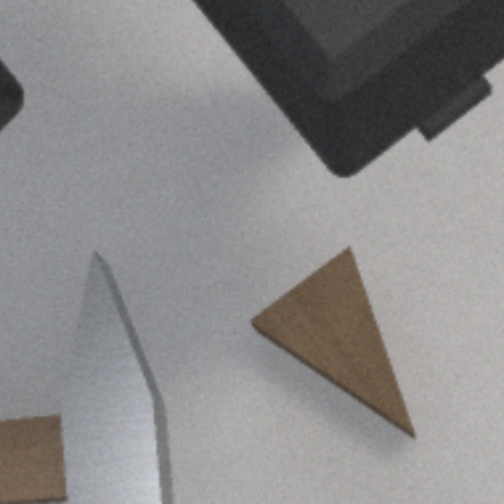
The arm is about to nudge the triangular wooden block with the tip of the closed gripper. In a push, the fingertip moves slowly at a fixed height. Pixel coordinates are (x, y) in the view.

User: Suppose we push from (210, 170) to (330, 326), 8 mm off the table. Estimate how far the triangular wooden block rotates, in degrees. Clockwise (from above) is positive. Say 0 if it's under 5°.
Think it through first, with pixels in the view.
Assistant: In the view, it goes mostly down.
The center of mass is at (339, 338).
The push's line passes through the center of mass.
Pushing down, through the center of mass, slides it with almost no turn.
Answer: 0
